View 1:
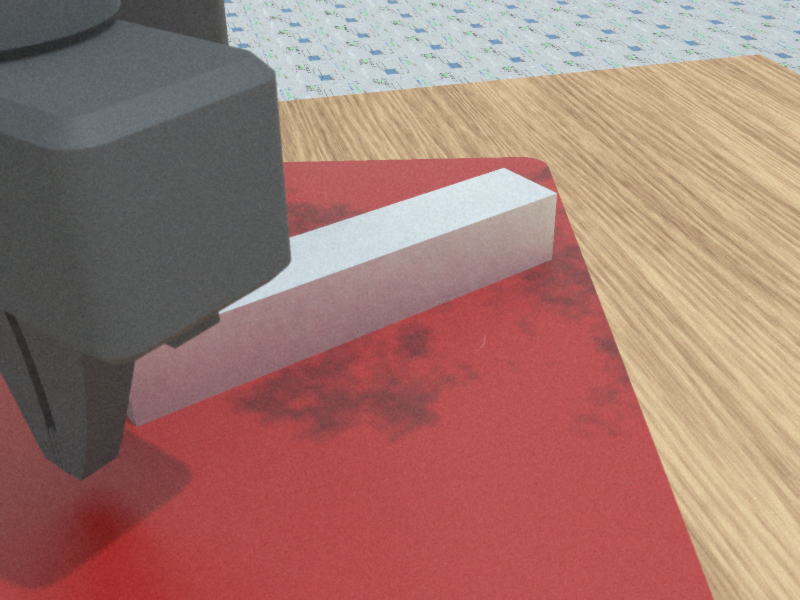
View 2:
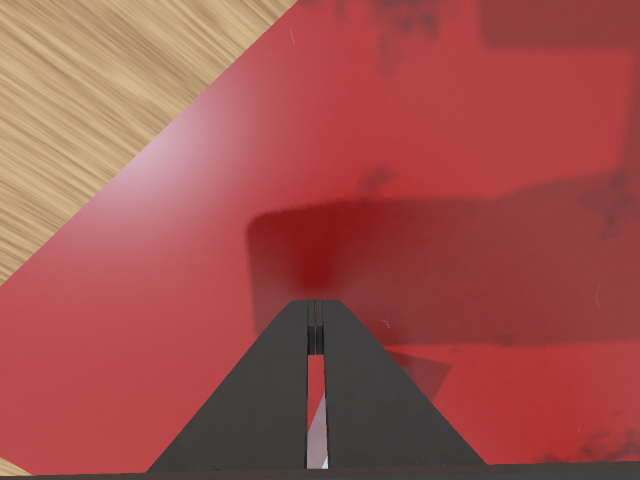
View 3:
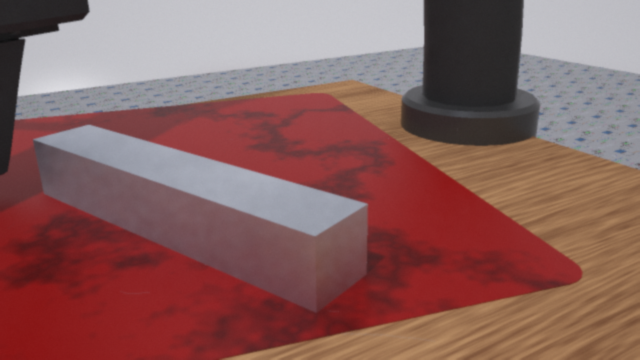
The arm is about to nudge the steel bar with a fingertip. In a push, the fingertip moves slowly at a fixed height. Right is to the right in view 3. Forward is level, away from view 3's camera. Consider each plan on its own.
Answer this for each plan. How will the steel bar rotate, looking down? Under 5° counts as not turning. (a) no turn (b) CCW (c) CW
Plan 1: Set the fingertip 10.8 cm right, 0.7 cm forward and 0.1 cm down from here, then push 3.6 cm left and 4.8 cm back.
b
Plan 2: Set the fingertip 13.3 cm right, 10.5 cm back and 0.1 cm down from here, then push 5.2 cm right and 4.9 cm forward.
b
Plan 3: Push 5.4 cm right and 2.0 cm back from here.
a
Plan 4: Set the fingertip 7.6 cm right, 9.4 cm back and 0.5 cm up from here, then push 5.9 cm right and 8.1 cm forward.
b
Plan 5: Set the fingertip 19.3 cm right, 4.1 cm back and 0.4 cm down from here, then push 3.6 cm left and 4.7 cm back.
c
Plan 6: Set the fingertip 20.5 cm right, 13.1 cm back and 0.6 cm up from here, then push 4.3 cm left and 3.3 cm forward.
a
